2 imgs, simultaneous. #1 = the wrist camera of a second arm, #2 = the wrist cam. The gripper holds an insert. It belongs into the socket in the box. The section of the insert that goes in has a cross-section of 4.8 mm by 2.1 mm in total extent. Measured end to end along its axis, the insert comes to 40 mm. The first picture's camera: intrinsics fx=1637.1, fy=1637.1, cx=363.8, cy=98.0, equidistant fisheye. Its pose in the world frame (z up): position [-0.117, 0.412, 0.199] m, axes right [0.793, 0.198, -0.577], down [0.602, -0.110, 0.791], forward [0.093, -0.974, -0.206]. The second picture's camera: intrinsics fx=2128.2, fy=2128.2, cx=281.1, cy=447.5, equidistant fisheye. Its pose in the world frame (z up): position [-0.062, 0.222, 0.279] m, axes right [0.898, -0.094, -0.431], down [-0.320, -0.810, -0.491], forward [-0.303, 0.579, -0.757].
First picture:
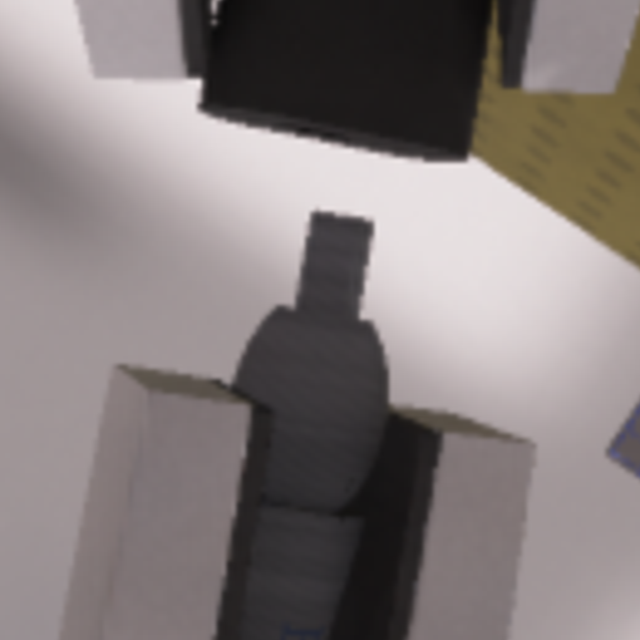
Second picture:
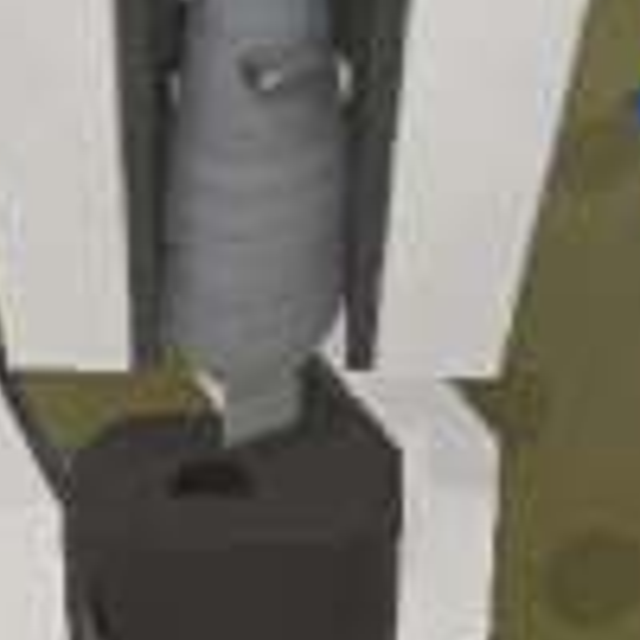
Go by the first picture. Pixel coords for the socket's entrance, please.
[317, 132]

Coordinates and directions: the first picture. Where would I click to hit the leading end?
[341, 214]

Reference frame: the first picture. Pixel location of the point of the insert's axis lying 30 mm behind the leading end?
[271, 627]

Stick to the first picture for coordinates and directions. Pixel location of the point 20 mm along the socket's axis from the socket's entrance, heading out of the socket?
[268, 410]

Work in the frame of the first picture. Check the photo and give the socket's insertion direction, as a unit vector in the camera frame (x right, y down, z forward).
[0.17, -0.97, 0.14]

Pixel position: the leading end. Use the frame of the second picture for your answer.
[255, 422]

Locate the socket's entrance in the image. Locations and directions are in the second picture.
[212, 478]

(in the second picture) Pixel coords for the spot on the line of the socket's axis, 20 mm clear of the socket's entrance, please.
[206, 272]

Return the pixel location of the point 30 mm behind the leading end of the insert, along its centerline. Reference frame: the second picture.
[258, 69]

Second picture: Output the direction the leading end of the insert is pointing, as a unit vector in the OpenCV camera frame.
[-0.01, 0.57, 0.82]

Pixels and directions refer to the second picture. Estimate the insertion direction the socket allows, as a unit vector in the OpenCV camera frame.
[-0.01, 0.58, 0.81]

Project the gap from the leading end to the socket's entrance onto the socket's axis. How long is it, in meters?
0.0054 m

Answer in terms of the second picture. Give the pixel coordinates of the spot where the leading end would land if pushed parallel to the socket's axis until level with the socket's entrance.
[255, 473]

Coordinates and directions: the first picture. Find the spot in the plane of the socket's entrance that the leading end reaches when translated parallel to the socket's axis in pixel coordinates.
[354, 139]

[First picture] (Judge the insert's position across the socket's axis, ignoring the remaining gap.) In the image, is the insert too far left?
No

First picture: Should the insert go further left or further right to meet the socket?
left

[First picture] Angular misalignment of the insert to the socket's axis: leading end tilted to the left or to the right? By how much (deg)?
left, 0.2 degrees

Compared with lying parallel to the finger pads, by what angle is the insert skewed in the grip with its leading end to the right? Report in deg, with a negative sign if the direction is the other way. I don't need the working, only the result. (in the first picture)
0.6

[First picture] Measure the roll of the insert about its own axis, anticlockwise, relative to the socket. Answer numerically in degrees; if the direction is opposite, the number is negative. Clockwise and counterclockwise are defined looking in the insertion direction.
24.3
